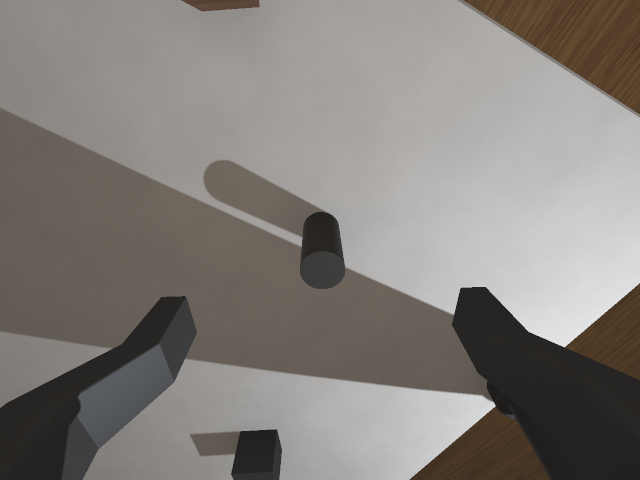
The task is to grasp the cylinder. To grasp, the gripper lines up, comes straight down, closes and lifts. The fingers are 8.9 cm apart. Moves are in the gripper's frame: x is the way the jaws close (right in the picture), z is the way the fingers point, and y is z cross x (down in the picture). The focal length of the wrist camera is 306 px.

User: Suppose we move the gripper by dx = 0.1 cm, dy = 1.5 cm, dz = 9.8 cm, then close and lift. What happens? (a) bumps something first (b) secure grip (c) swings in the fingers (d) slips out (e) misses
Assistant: d
